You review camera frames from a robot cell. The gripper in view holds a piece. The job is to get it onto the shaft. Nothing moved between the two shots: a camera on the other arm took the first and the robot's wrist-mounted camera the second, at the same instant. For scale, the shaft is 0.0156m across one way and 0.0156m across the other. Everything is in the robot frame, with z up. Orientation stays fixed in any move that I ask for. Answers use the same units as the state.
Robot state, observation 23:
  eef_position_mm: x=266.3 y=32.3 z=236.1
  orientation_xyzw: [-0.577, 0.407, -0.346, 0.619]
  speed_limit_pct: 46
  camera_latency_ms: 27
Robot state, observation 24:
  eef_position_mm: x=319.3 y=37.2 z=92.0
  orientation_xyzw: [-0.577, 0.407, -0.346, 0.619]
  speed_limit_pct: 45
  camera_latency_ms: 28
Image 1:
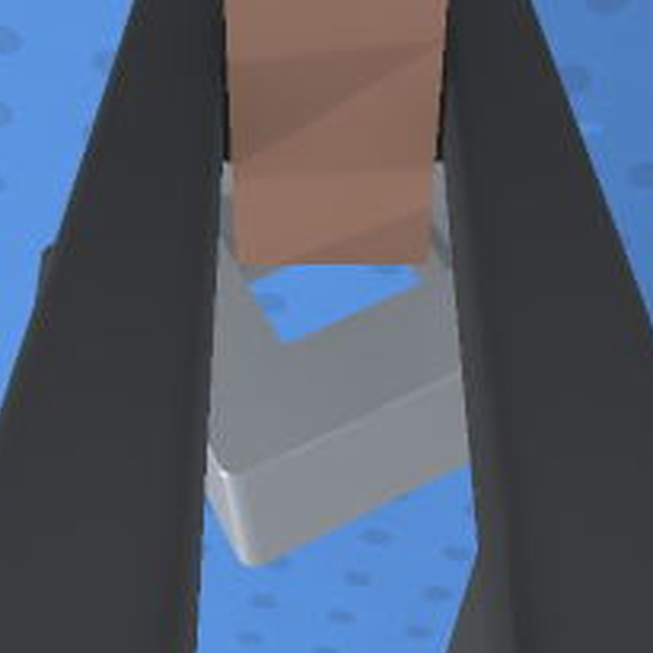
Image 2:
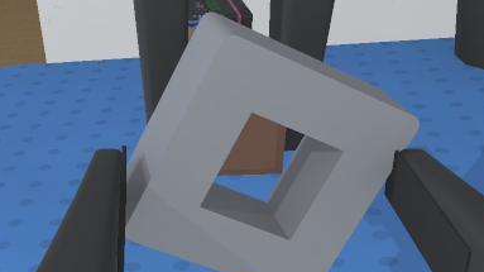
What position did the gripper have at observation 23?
x=266.3 y=32.3 z=236.1
